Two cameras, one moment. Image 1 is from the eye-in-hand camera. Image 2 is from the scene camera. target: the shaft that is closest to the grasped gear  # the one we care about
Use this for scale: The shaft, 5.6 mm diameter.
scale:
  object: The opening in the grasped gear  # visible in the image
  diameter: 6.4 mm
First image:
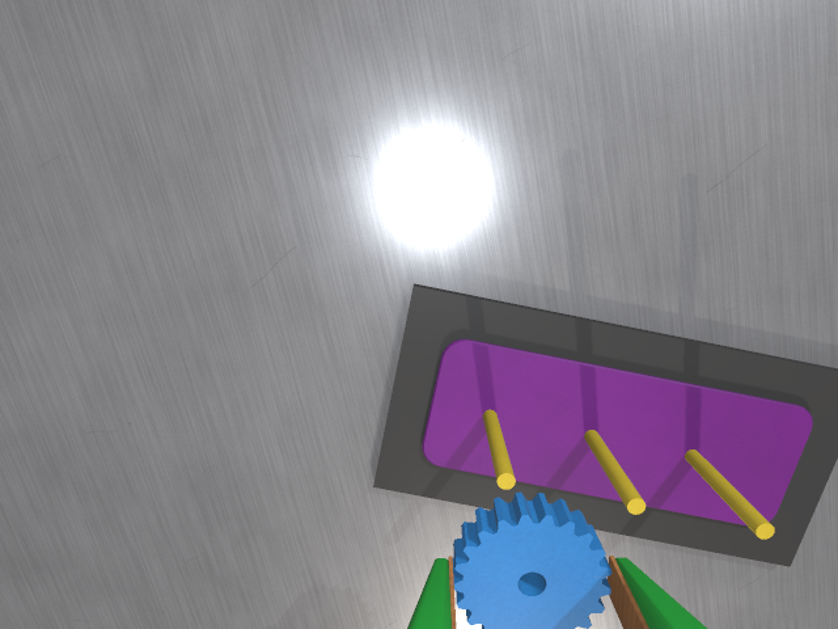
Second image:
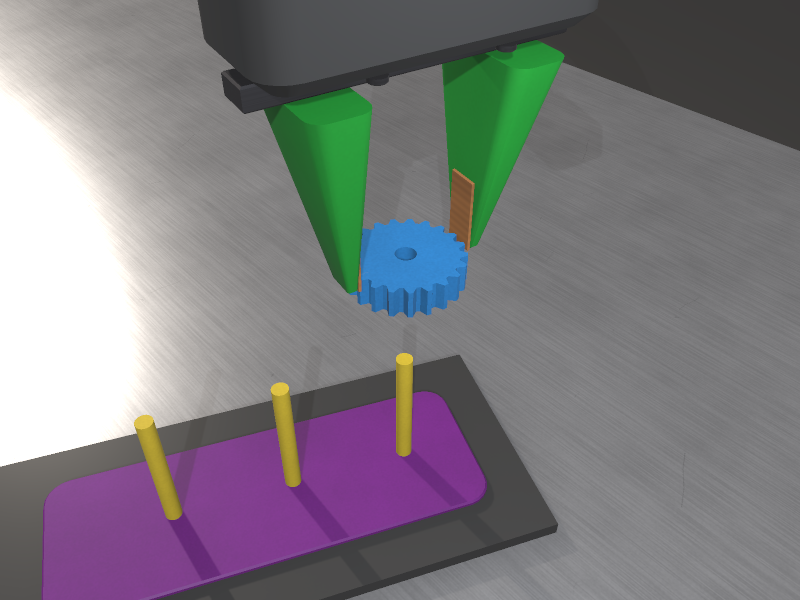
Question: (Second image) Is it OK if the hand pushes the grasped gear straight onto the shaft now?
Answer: Yes. It's lined up and straight, so push it straight on.
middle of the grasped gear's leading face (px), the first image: (525, 557)
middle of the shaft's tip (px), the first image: (506, 481)
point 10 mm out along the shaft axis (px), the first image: (511, 500)
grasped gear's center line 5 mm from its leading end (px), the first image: (529, 572)
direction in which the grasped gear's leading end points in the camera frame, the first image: [0.03, -0.23, 0.97]
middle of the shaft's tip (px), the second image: (404, 359)
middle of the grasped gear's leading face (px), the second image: (405, 277)
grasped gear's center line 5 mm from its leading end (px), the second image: (405, 263)
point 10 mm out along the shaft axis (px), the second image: (404, 336)
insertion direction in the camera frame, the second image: [0.00, 0.76, 0.65]
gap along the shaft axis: 33.3 mm
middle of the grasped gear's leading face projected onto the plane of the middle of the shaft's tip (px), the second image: (404, 359)
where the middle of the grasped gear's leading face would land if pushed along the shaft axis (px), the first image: (506, 481)
